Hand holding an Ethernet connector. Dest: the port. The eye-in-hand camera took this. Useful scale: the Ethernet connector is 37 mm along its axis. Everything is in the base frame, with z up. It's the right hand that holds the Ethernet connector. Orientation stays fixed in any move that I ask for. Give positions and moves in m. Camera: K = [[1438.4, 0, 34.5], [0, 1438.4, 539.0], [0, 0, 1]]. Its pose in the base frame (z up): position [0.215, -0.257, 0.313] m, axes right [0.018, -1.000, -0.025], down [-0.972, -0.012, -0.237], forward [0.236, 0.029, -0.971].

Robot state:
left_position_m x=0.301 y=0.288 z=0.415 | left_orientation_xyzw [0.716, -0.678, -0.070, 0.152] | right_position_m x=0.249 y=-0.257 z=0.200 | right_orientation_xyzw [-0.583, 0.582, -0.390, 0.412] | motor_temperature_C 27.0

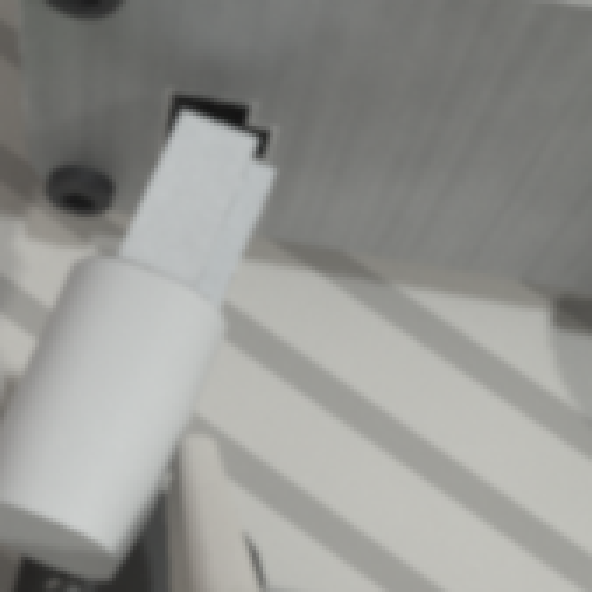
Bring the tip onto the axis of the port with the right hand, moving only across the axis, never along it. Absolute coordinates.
x=0.249 y=-0.256 z=0.197
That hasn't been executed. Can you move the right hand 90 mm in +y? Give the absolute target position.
x=0.249 y=-0.167 z=0.200
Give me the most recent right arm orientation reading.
[-0.583, 0.582, -0.390, 0.412]
